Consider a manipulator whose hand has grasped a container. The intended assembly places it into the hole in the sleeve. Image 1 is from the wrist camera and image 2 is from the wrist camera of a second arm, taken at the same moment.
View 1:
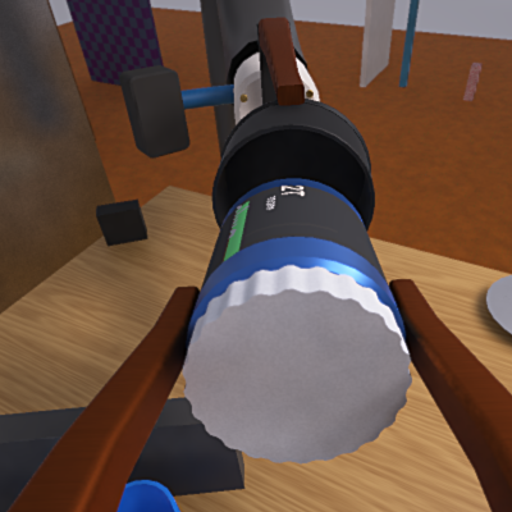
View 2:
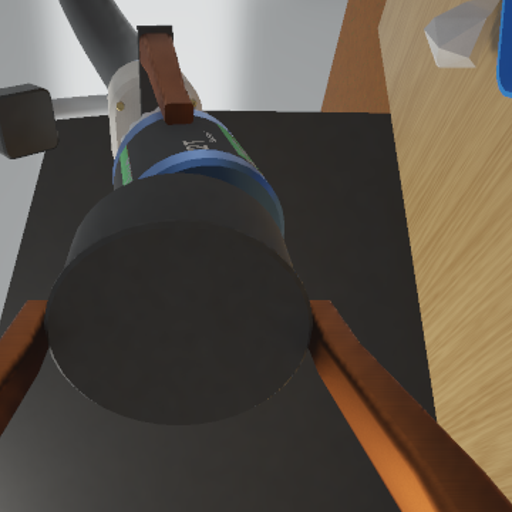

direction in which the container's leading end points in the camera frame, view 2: [0.13, 0.58, -0.80]
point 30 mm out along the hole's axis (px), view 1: [290, 241]
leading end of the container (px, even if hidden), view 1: [292, 250]
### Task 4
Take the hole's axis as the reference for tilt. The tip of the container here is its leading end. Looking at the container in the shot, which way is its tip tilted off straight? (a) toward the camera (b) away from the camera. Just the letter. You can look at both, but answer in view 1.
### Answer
b
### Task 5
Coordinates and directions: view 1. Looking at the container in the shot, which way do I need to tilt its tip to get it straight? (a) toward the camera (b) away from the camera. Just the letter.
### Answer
a
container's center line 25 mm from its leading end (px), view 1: [293, 278]
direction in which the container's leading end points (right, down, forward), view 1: [-0.01, -0.51, 0.86]
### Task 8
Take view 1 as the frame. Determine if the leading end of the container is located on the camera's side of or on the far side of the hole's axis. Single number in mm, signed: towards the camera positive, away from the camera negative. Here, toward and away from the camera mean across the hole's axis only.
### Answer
-9.4
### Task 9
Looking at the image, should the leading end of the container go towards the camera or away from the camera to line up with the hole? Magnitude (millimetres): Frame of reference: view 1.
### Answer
9.4 mm towards
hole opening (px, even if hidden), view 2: [178, 276]
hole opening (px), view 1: [292, 207]
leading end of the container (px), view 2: [203, 243]
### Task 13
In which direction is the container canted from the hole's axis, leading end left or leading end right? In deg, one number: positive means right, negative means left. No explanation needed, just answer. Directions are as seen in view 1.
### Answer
-2
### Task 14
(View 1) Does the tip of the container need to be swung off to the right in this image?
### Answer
Yes.
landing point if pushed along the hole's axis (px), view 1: [294, 225]
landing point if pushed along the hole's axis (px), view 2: [205, 276]
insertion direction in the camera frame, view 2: [0.00, 0.63, -0.78]
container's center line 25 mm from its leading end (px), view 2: [193, 216]
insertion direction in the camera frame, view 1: [0.04, -0.62, 0.78]
